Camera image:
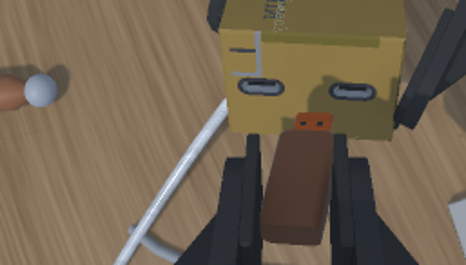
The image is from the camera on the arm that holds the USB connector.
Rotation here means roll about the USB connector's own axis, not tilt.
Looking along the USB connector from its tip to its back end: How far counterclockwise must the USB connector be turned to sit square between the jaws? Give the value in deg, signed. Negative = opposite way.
12
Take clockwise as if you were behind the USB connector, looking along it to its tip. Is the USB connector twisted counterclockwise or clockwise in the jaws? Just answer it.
Counterclockwise
